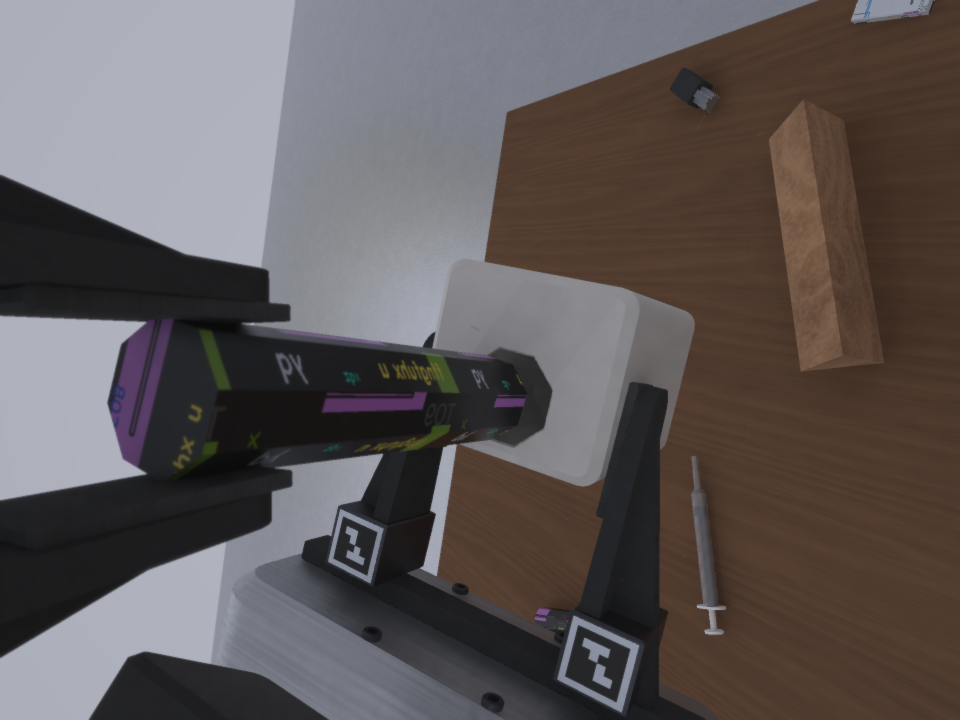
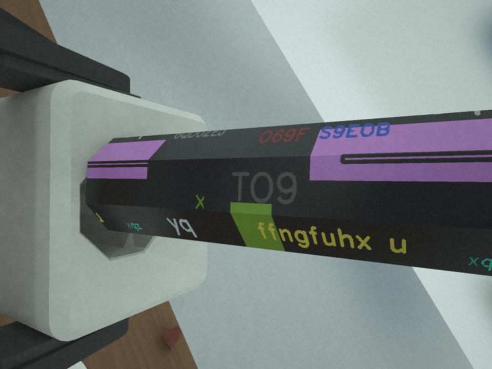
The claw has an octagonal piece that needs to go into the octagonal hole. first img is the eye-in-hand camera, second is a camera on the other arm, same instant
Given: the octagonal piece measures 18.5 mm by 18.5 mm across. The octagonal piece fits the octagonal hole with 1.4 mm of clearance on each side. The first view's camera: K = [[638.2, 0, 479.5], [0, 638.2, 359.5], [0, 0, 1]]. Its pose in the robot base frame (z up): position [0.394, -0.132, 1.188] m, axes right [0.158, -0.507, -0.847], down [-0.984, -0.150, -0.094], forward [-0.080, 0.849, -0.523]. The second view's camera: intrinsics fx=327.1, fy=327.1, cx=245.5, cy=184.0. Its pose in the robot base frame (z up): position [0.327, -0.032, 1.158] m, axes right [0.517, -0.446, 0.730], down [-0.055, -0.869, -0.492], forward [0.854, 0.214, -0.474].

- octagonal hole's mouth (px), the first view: (506, 397)
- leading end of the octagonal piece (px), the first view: (488, 397)
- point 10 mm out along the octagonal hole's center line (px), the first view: (486, 399)
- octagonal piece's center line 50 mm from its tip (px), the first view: (353, 396)
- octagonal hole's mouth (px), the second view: (128, 205)
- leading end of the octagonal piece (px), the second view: (126, 185)
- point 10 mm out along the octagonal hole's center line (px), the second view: (162, 207)
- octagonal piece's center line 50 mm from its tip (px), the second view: (380, 190)
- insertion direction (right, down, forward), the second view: [-0.86, -0.01, 0.52]
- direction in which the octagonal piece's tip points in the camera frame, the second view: [-0.88, -0.01, 0.47]
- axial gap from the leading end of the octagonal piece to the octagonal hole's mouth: 0.6 mm
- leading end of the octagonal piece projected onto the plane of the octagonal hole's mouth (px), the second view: (124, 185)
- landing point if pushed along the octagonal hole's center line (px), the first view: (489, 397)

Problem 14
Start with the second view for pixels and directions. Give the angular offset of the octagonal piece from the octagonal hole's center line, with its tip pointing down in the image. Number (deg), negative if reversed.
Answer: 0

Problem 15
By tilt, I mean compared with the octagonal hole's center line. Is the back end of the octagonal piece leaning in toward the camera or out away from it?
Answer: away

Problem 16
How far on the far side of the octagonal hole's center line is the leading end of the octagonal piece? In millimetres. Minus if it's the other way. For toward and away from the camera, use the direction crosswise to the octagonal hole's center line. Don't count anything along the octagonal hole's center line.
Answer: -1.4

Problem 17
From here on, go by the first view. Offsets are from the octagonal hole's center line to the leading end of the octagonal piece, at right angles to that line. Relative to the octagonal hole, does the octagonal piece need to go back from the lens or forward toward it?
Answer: Forward toward the lens, 4.5 mm.

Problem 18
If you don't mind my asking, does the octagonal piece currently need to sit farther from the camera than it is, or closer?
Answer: closer
